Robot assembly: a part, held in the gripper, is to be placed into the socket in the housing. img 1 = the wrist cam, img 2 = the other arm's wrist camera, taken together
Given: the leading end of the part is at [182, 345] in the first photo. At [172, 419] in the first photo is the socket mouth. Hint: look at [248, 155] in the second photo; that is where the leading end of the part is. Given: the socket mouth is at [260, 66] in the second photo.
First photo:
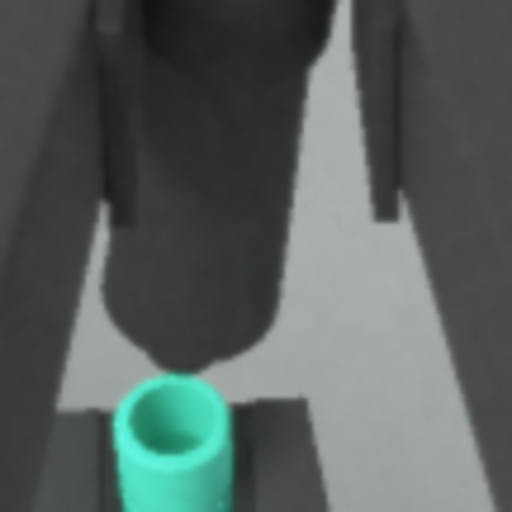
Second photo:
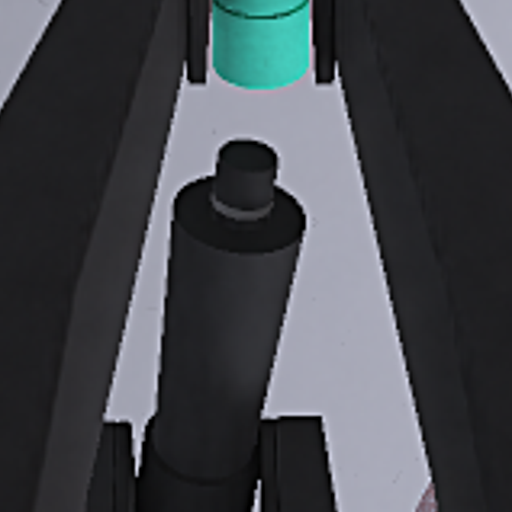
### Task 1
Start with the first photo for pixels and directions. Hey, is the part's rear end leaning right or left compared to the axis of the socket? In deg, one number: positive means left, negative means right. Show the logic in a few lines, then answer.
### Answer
Tip at [182, 345]
30 mm back along its center line: [219, 111]
If it were straight, that would be at [165, 106]
The difference has a component of 52.8 px right
At about 13.09 px/mm, that's 52.8 / 13.09 = 4.0 mm
Its rear end leans asin(4.0 / 30) = 8° that way, so its tip points left
So: -8

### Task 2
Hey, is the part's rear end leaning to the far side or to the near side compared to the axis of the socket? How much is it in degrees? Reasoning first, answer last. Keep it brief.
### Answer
If it were straight, the part would be seen about 37° from end-on
It's seen about 36° from end-on
Its rear end leans 37 - 36 = 1° to the near side, so its tip points to the far side
So: near side, 1°

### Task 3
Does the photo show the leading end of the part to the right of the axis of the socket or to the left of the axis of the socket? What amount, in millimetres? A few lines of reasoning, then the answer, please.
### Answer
Tip at [182, 345], socket at [172, 419]
Gap along the axis ≈ 11.1 mm
Pushed straight in, it lands at [187, 421]
Its miss has a component of 14.8 px right
Scale that way ≈ 11.3 px/mm
Offset = 14.8 / 11.3 = 1.3 mm
So: right, 1.3 mm

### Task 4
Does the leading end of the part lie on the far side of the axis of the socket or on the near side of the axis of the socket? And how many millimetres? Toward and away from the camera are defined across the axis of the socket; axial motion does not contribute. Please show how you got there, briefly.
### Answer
The first photo: tip at [182, 345], socket at [172, 419]
The second photo: tip at [248, 155], socket at [260, 66]
Let g be the gap along the axis, d the offset away from the first photo's camera, and s the offset to the right in the first photo
s ≈ 1.3 mm
In the first photo it looks 6.1 mm out along the axis: 0.58 g + 0.82 d = 6.1
In the second photo it looks 9.7 mm out along the axis: 0.86 g - 0.51 d - 0.01 s = 9.7
Solving: g = 11.1 mm, d = -0.4 mm
So: near side, 0.4 mm
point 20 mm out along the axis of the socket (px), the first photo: [161, 277]
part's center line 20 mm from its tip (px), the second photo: [225, 302]
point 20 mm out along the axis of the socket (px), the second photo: [260, 220]
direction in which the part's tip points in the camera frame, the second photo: [0.14, -0.92, -0.38]
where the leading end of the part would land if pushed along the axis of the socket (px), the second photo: [248, 68]
